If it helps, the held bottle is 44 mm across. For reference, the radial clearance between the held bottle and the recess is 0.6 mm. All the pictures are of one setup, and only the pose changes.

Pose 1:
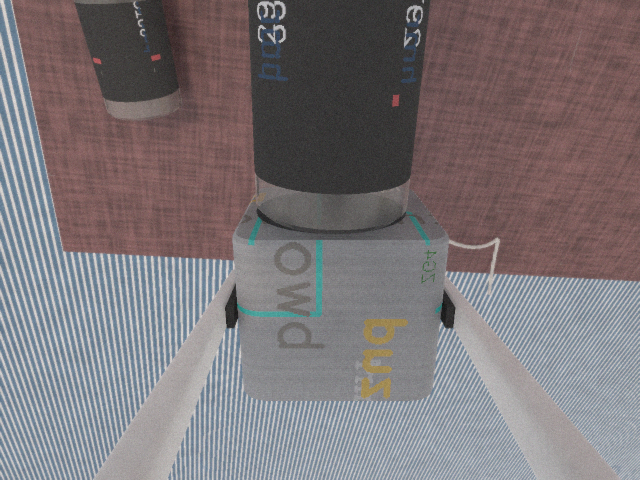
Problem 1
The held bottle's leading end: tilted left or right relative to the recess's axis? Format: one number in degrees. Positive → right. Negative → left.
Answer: -1
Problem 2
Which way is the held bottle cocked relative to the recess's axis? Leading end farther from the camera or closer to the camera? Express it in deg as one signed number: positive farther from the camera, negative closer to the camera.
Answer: 4
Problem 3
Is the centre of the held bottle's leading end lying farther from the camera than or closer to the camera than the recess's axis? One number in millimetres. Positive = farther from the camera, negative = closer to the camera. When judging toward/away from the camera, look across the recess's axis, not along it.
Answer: -3.4
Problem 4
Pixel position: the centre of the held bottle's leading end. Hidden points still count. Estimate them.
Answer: [331, 206]
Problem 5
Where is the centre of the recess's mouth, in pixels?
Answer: [330, 208]

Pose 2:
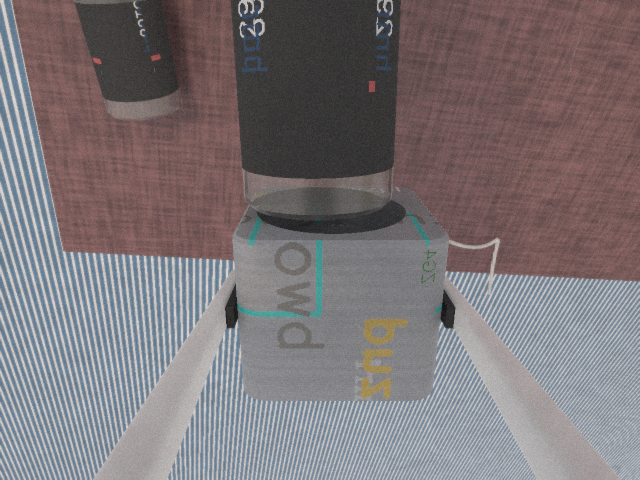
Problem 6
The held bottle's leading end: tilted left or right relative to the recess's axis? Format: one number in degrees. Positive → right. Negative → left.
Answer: 1
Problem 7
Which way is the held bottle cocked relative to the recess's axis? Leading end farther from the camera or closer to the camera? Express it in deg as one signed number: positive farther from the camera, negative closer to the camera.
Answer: -1
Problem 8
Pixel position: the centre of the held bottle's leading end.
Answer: [318, 201]
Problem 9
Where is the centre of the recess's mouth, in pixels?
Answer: [330, 208]

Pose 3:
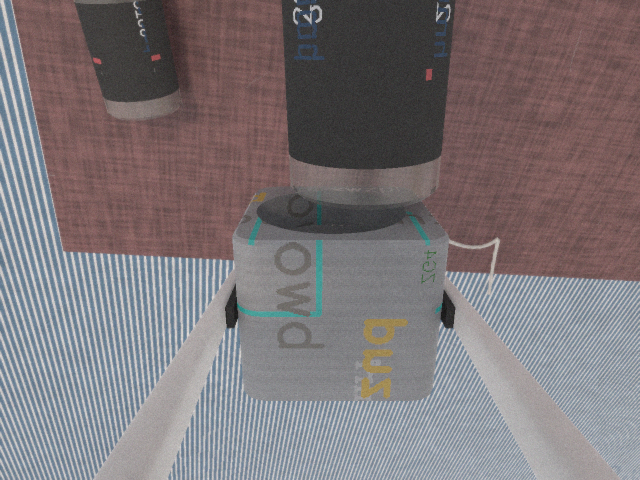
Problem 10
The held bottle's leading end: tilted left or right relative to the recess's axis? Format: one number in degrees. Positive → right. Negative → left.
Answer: 1
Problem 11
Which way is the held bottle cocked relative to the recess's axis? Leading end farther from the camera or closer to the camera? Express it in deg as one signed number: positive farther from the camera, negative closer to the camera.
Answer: 3
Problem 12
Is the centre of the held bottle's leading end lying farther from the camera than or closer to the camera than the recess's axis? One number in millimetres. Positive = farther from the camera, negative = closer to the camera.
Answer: 2.1
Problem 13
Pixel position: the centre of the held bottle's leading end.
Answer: [363, 187]
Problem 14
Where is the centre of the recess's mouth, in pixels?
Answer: [330, 208]

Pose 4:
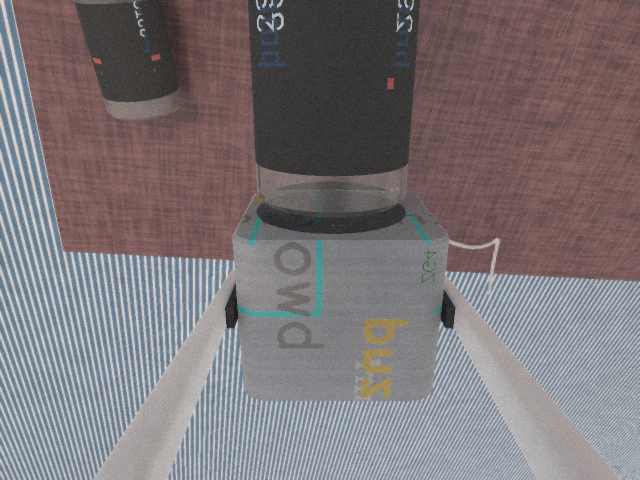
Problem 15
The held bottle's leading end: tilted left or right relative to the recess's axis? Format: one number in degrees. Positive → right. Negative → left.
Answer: 0
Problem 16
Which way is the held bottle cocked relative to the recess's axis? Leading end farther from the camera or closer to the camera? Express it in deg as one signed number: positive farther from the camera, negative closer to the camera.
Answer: 0
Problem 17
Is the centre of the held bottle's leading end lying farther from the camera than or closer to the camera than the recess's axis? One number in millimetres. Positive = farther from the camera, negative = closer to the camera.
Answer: -0.1
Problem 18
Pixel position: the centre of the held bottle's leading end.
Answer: [331, 197]
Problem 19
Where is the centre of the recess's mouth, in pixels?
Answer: [330, 208]

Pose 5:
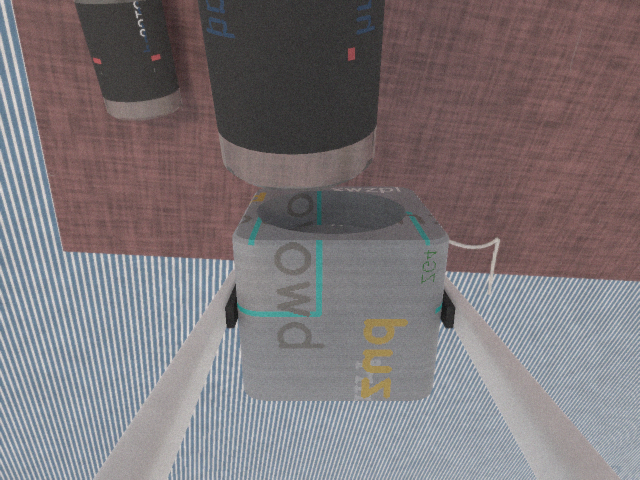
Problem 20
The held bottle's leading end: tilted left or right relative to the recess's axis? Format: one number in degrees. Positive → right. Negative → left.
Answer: 1
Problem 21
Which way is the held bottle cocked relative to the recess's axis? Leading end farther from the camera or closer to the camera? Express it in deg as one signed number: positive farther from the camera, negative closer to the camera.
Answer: 16
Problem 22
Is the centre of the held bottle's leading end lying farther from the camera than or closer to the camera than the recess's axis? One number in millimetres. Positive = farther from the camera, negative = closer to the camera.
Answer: 0.8
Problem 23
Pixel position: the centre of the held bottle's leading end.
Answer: [299, 157]
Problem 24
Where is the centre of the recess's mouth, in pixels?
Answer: [330, 208]

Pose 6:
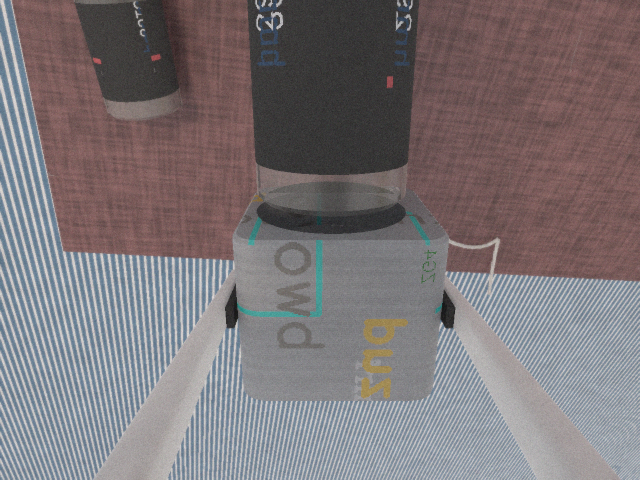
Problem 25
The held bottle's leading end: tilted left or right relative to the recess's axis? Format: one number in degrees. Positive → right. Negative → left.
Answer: 0
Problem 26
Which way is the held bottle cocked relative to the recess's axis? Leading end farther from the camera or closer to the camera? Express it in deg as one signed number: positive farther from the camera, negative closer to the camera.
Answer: 0
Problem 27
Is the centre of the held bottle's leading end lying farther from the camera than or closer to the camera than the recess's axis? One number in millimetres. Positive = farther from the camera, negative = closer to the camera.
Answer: 0.0
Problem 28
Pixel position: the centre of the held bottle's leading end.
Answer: [331, 196]
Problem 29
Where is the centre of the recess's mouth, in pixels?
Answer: [330, 208]

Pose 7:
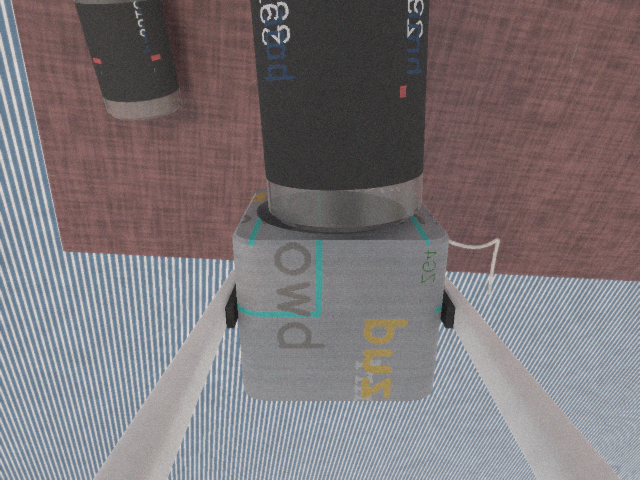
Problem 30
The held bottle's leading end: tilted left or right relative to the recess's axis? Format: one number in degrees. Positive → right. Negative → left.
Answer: 3
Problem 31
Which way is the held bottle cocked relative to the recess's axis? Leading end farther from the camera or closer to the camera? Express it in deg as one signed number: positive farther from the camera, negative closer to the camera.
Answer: 0
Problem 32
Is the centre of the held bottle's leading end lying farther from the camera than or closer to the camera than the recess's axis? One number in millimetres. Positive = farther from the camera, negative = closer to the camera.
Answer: -4.9
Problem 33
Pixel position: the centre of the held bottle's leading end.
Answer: [344, 209]
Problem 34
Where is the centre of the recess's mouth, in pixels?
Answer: [330, 208]

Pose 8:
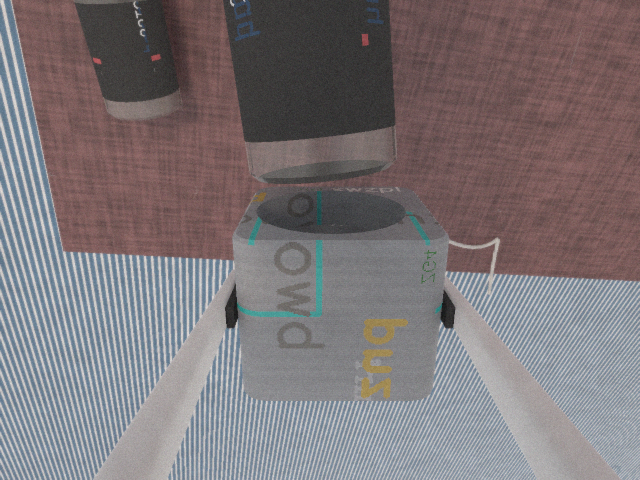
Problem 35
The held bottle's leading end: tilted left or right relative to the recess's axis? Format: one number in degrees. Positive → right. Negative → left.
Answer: 6
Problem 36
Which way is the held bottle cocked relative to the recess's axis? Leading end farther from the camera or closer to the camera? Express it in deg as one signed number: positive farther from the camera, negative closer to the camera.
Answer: -3
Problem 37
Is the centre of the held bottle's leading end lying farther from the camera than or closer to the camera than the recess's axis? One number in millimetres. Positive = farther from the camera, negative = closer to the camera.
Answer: 2.6
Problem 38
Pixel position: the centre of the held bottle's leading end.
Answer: [323, 170]
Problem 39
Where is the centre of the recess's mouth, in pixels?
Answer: [330, 208]
